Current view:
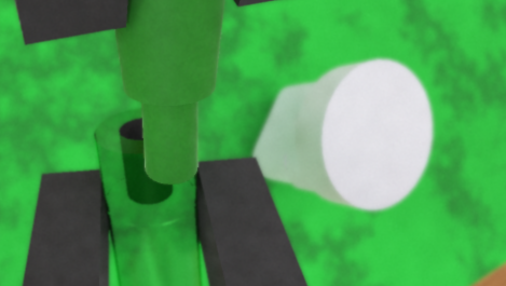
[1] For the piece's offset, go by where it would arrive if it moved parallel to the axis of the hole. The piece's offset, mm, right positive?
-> 4.2 mm
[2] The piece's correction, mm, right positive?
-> -4.2 mm
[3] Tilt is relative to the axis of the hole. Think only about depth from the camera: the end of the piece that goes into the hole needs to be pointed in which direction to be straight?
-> Toward the camera
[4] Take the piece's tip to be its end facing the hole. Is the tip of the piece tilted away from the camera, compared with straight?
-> Yes
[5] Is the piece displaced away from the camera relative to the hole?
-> No
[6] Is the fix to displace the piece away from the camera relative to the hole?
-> Yes
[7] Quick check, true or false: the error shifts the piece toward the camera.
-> True
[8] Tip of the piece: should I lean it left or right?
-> Right.
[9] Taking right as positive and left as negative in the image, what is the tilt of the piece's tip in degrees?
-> -3°
